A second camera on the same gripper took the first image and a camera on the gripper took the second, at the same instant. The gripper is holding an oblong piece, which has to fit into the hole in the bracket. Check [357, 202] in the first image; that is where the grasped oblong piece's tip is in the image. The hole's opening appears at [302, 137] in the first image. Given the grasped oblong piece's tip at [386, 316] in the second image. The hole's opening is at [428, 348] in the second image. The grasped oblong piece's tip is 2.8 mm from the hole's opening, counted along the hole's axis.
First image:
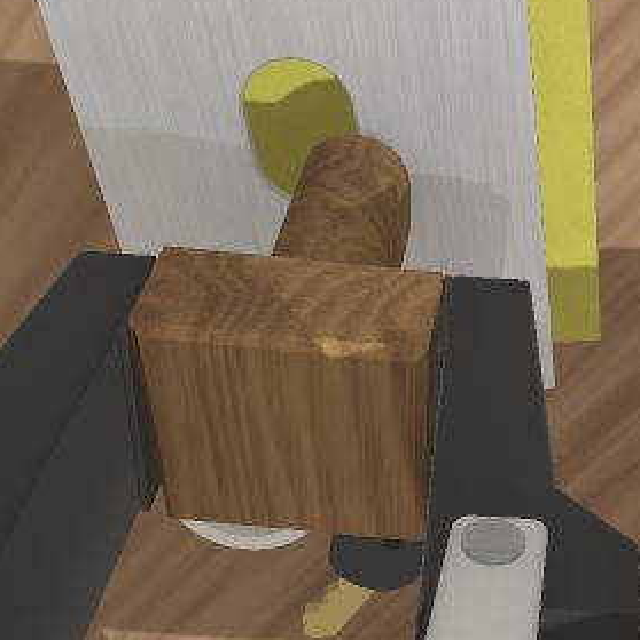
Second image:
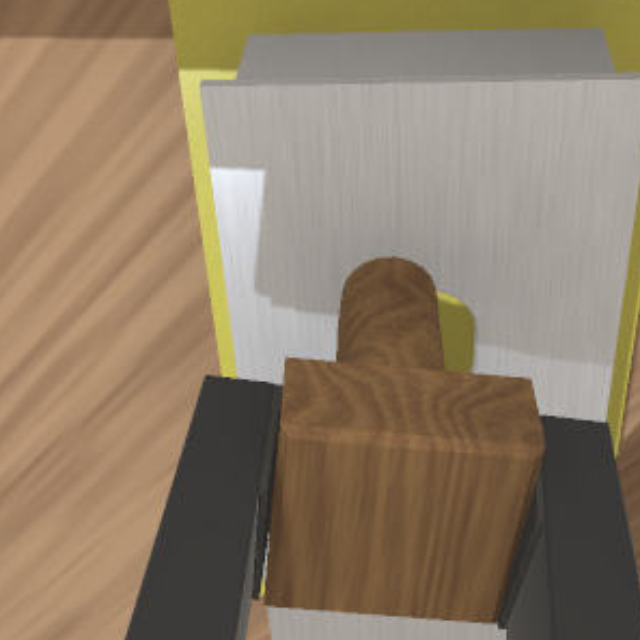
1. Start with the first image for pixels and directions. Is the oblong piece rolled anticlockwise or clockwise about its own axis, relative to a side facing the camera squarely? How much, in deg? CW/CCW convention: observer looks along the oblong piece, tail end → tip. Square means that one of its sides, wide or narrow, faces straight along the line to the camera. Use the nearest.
anticlockwise, 15 degrees

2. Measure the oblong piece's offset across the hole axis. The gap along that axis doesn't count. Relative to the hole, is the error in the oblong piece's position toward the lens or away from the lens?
Away from the lens

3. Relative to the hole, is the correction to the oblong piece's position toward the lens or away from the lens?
Toward the lens

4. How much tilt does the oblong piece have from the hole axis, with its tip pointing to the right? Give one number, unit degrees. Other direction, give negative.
2

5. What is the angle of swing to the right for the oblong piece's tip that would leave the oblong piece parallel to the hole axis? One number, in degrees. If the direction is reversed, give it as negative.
-2

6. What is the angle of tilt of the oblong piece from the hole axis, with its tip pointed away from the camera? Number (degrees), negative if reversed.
-4

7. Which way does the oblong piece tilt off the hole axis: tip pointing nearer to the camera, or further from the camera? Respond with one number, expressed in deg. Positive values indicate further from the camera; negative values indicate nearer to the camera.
-4

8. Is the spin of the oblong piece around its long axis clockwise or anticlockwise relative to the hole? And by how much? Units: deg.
clockwise, 8 degrees

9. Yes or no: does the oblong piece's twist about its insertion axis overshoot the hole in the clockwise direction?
Yes
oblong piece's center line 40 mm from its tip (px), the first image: [291, 426]
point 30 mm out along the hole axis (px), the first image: [257, 274]
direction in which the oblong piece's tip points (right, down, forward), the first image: [0.05, -0.68, 0.73]
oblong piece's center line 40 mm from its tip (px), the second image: [395, 518]
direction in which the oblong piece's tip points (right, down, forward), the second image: [0.02, -0.58, 0.81]
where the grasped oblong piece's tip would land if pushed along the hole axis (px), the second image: [386, 304]
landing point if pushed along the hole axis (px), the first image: [360, 190]

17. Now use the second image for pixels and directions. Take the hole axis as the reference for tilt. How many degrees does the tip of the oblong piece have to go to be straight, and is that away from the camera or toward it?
3°, toward the camera

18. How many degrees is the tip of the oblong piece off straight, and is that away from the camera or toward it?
3°, away from the camera
